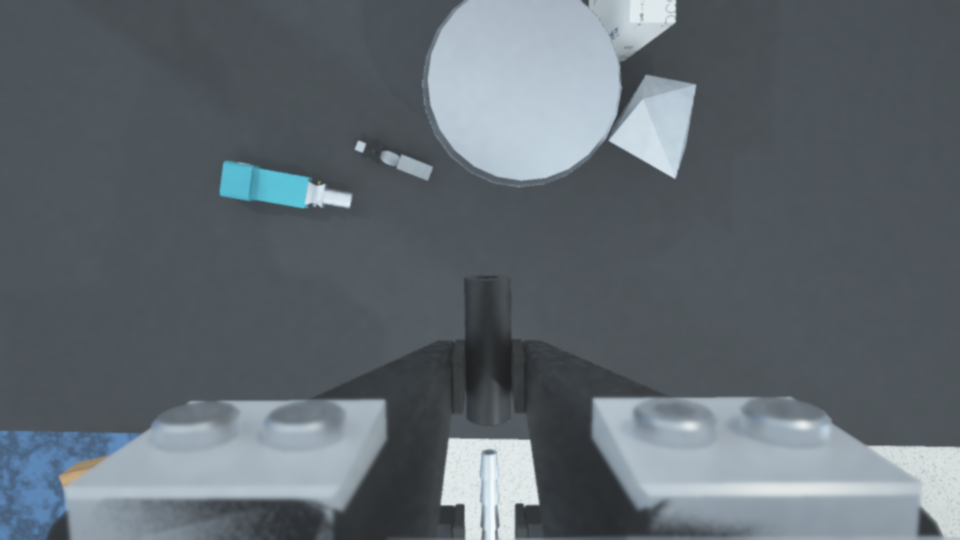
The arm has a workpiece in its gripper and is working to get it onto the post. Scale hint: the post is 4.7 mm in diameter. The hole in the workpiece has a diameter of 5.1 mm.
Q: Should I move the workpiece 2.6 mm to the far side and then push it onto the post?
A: Yes. It's already straight, so go ahead.

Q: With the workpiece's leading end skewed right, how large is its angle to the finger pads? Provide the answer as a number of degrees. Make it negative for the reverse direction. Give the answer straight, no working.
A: 0

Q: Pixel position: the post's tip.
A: (489, 452)

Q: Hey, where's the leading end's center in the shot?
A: (489, 418)

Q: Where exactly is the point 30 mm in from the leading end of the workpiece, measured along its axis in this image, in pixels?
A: (487, 286)

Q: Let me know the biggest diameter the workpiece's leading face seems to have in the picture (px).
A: 46 px

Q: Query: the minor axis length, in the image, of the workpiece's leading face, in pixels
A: 16 px

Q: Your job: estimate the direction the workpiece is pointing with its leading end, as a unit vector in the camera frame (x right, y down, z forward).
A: [0.01, 0.99, 0.11]

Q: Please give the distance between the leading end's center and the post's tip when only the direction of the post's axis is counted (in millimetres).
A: 9.2 mm

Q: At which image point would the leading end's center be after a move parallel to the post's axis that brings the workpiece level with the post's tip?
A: (489, 456)

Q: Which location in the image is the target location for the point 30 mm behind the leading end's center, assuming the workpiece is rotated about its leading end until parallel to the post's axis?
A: (487, 286)

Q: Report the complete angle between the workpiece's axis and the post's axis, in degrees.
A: 0°
